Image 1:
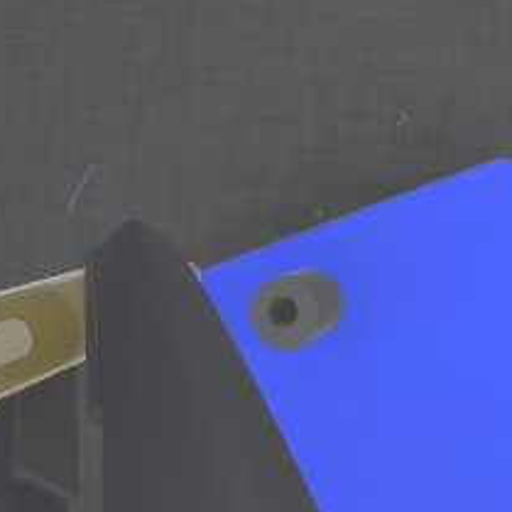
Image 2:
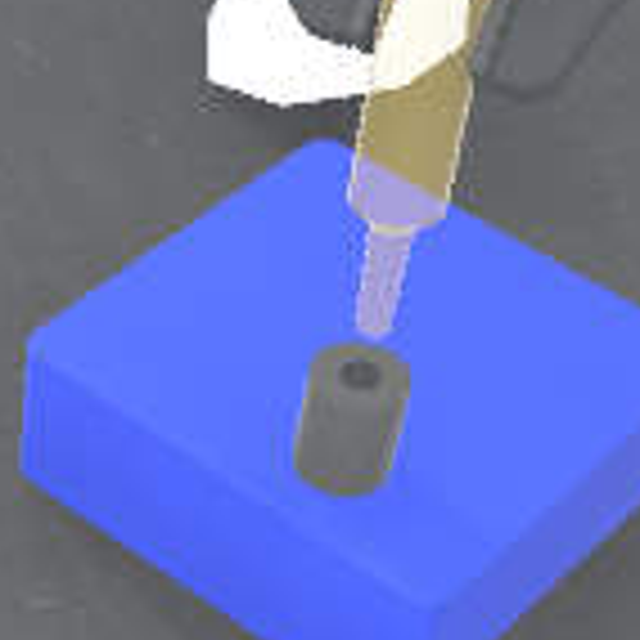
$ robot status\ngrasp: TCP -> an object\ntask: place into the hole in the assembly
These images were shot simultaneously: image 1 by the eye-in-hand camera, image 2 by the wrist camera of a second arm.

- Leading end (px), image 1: (189, 274)
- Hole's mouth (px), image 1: (282, 312)
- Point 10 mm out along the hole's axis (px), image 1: (263, 319)
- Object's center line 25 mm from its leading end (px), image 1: (125, 298)
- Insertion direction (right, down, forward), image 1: [0.49, -0.16, 0.86]
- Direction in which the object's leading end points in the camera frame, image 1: [0.43, -0.20, 0.88]
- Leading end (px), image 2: (372, 327)
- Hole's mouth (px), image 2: (360, 375)
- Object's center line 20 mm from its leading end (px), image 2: (400, 182)
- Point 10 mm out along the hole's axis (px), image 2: (374, 315)
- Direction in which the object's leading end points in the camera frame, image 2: [-0.03, 0.69, 0.72]
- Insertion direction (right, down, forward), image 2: [-0.03, 0.63, 0.77]
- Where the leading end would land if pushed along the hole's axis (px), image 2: (346, 440)
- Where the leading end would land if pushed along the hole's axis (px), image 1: (232, 265)
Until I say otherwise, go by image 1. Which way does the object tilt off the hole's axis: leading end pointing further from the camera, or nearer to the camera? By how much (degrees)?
Further, 3°
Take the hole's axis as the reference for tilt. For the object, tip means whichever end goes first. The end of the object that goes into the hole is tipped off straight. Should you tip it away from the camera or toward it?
toward
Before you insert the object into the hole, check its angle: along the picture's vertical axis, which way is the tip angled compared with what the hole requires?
Up
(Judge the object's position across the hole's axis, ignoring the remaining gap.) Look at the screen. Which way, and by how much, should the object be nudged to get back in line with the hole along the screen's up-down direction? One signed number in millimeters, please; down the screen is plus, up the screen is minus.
+11 mm
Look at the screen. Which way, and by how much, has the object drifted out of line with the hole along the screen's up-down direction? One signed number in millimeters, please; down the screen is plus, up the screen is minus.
-11 mm
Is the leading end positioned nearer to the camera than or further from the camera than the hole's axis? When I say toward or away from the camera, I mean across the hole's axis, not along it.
Further
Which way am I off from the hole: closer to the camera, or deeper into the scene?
Deeper into the scene.
